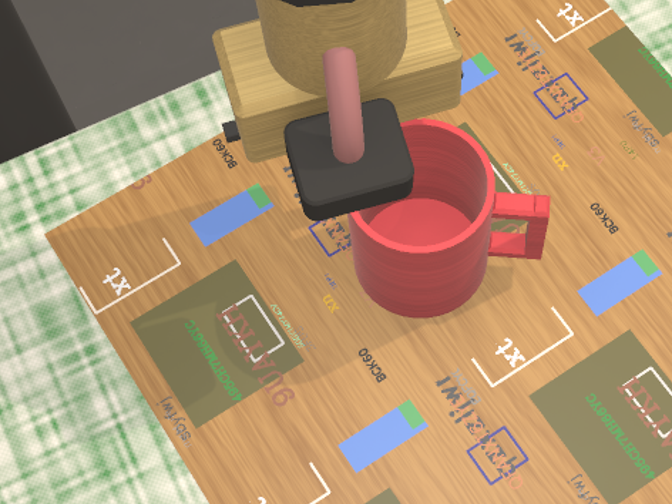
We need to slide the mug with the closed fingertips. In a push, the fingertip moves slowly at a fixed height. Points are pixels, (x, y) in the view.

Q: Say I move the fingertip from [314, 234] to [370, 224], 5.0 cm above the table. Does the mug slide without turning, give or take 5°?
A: Yes
